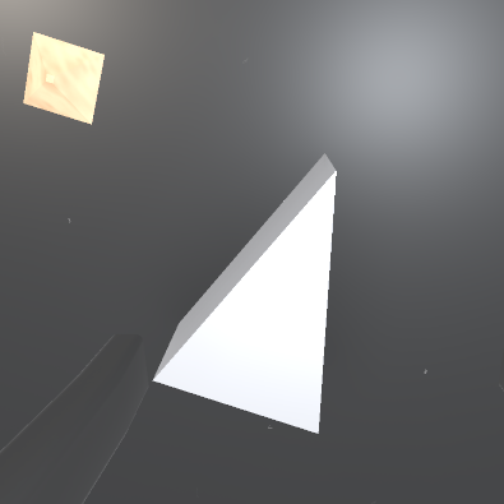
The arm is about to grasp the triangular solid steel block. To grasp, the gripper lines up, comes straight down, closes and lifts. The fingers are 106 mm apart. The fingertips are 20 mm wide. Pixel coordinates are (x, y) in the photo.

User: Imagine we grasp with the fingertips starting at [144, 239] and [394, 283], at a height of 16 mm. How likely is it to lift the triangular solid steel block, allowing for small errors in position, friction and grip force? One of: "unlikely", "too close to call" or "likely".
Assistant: too close to call
